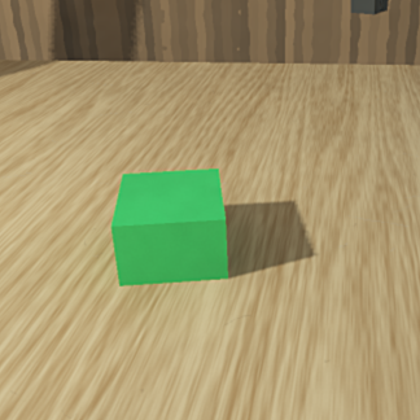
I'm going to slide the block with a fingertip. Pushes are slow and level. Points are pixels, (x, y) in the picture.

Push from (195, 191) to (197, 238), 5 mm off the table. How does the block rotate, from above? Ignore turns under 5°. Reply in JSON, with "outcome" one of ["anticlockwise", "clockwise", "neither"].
{"outcome": "clockwise"}
